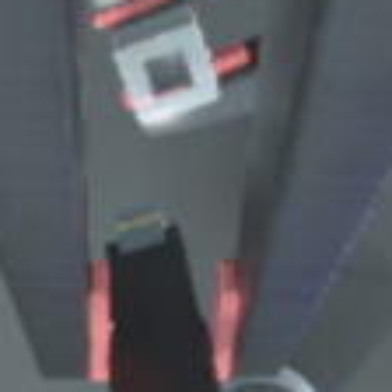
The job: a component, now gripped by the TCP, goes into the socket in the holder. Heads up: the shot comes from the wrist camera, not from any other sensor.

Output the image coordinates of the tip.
(142, 224)
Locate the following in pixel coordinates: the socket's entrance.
(167, 75)
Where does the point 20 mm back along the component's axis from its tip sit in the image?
(156, 324)
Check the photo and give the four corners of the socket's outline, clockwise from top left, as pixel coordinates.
(139, 64), (181, 49), (194, 86), (153, 101)
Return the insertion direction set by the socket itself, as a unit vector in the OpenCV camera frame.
[-0.03, -0.61, 0.79]
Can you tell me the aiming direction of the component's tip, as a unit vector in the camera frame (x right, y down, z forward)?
[-0.03, -0.61, 0.79]
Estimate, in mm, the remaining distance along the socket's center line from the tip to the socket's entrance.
20.3 mm
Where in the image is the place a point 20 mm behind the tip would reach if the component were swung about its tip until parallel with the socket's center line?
(155, 324)
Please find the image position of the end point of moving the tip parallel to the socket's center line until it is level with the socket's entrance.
(132, 141)
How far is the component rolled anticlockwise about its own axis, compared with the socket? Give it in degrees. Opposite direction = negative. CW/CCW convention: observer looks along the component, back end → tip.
-2
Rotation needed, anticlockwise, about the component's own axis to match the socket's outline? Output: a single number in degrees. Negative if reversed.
2
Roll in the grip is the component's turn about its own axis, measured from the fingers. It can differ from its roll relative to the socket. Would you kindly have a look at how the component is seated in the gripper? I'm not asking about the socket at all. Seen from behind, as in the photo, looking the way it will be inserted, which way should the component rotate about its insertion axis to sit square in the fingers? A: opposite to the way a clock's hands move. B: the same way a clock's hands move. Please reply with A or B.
B
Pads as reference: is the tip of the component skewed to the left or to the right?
Left
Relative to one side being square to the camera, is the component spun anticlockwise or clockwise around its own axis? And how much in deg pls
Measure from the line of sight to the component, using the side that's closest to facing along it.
10° anticlockwise
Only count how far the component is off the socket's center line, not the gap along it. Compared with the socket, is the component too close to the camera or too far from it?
Too far
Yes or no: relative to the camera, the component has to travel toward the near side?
Yes
